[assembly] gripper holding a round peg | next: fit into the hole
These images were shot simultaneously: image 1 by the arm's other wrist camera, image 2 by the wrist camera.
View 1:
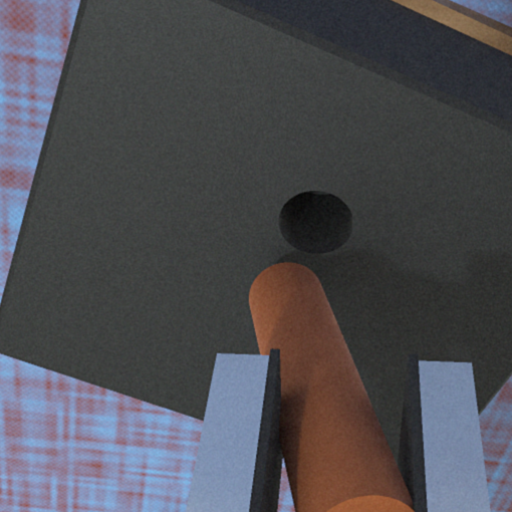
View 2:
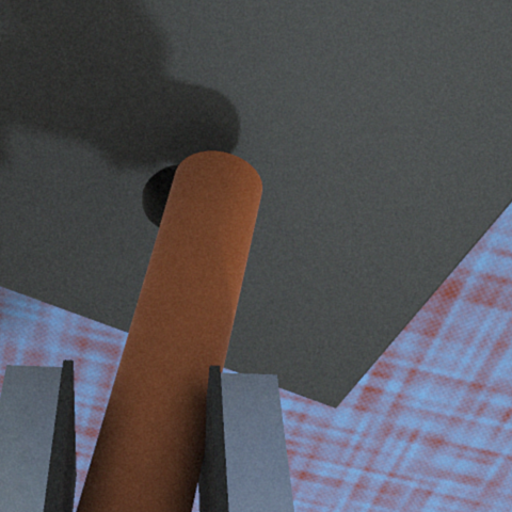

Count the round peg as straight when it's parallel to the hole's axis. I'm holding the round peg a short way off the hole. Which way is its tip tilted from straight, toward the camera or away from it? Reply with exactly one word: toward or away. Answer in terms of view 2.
toward
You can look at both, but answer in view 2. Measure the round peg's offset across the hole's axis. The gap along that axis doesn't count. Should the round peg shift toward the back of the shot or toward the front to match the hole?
Toward the back
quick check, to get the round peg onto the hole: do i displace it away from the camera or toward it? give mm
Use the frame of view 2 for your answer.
away from the camera, 8.2 mm
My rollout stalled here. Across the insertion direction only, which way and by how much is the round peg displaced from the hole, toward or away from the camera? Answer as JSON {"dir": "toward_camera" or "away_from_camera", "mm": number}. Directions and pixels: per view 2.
{"dir": "toward_camera", "mm": 8.2}
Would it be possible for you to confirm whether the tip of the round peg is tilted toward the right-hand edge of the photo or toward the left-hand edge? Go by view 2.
It is tilted toward the right-hand edge.
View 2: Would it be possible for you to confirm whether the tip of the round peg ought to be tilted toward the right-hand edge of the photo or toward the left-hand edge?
It ought to be tilted toward the left-hand edge.
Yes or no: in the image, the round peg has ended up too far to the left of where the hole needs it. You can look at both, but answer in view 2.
No
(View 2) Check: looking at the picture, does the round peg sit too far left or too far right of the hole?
Too far right
